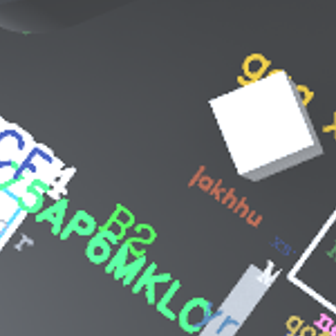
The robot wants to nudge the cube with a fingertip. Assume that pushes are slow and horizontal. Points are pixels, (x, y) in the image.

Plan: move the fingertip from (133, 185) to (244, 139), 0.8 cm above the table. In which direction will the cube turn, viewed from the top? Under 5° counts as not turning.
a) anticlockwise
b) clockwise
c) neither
c
